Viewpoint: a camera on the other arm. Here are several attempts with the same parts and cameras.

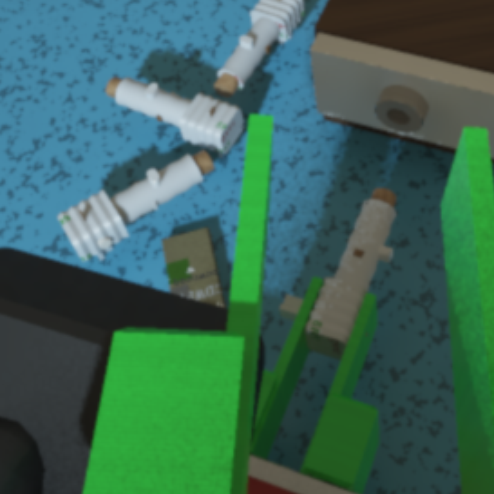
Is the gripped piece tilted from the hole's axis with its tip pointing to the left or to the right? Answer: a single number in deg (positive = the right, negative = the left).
0

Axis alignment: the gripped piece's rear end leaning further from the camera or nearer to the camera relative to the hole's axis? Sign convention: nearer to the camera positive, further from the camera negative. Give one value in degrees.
0

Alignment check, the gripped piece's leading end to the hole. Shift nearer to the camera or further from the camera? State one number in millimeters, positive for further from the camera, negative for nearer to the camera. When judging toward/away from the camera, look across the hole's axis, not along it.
-2

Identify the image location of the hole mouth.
(398, 116)

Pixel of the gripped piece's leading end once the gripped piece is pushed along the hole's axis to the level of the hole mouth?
(411, 126)

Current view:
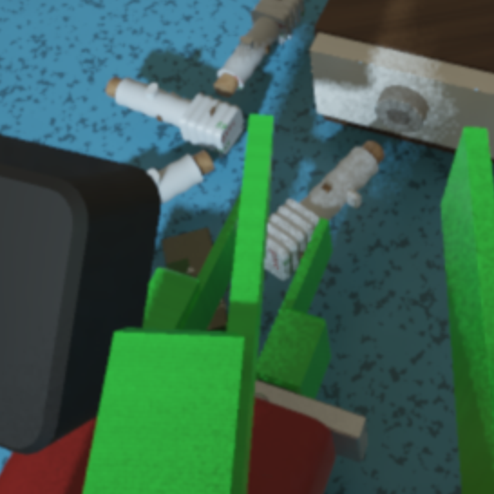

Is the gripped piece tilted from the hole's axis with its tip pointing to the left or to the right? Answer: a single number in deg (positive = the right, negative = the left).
19

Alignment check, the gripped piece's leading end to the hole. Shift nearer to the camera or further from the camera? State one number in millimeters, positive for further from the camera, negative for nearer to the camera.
-3

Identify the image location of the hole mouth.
(398, 116)

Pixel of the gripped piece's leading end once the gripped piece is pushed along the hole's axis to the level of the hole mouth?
(388, 119)

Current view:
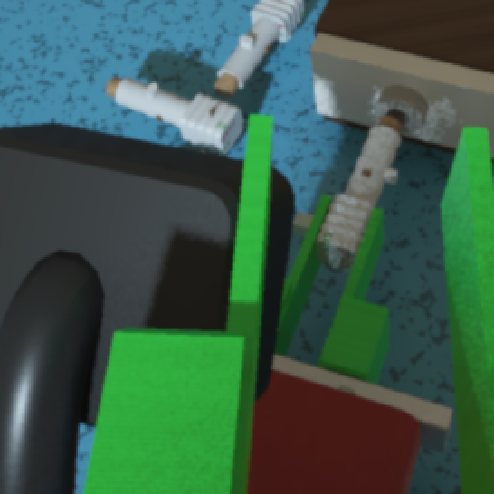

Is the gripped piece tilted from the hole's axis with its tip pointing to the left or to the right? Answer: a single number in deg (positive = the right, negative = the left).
0

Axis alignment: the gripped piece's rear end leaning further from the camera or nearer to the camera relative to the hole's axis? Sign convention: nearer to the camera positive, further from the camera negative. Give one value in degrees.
0

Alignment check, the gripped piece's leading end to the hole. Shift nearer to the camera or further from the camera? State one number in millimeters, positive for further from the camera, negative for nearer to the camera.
-1

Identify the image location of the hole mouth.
(398, 116)

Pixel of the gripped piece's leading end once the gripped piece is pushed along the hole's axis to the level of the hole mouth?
(393, 116)

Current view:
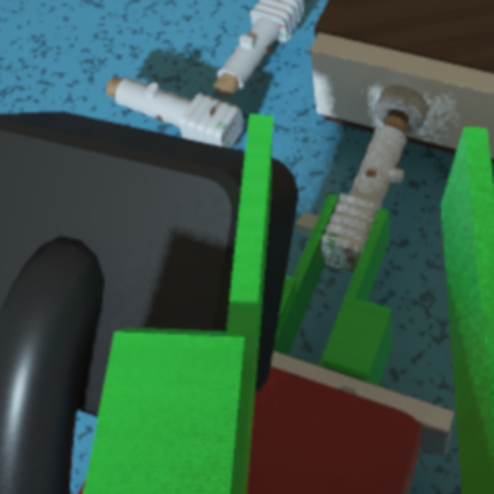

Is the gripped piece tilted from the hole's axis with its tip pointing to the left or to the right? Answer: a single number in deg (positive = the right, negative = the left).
0

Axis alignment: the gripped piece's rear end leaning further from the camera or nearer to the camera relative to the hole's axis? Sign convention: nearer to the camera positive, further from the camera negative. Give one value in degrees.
0

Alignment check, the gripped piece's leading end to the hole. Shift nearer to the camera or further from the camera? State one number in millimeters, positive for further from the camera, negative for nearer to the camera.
0

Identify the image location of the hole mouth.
(398, 116)

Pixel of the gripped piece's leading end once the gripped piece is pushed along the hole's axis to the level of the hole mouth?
(398, 116)

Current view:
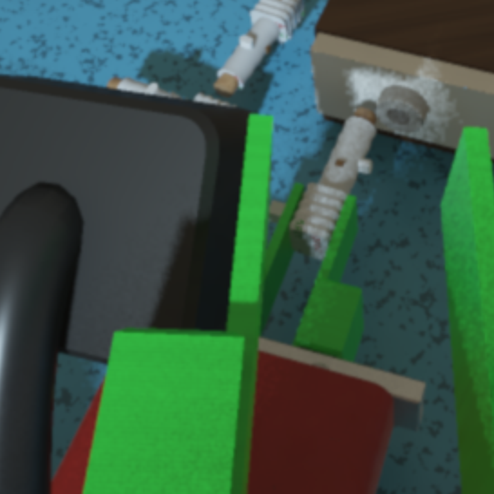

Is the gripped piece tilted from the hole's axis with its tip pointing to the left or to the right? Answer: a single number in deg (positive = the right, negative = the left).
0

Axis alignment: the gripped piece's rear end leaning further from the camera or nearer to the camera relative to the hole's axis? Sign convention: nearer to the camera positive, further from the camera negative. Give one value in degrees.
0

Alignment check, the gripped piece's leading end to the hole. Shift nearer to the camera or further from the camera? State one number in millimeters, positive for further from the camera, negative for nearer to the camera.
-5

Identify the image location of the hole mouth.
(398, 116)

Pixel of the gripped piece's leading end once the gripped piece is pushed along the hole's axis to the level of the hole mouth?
(367, 113)

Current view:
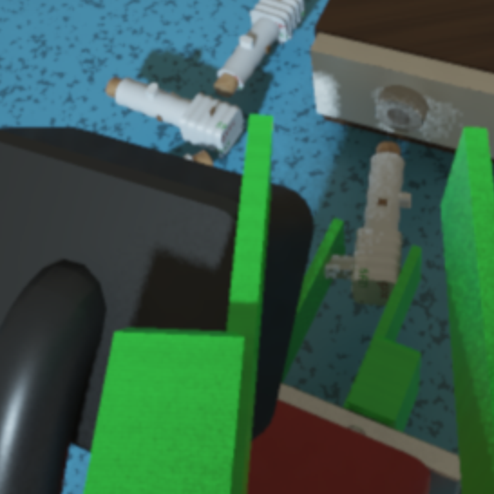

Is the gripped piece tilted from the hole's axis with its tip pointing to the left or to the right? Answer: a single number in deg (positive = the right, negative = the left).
-13

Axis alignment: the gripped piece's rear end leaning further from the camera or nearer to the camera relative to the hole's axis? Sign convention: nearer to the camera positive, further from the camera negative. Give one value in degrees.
6

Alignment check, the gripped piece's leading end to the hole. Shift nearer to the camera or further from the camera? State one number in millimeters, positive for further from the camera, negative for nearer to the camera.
-1

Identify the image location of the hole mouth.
(398, 116)

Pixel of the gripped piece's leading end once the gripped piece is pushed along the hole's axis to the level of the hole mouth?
(400, 119)

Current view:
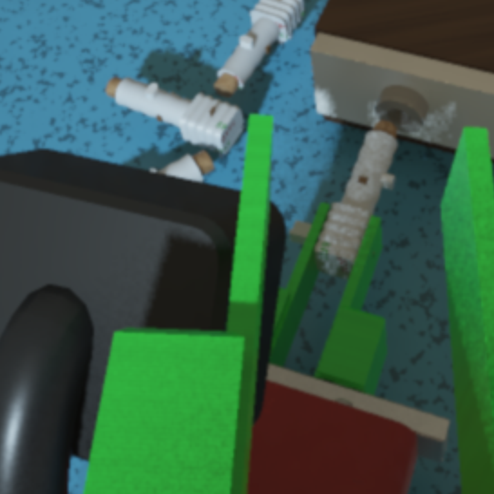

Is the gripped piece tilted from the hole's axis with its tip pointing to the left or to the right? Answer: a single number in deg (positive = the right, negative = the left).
-2

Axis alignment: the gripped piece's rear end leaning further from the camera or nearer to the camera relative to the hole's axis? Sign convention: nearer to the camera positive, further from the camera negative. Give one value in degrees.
-1

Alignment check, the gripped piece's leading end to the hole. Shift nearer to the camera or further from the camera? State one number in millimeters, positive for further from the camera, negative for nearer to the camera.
-1

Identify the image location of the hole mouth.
(398, 116)

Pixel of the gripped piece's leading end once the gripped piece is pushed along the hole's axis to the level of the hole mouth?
(391, 116)
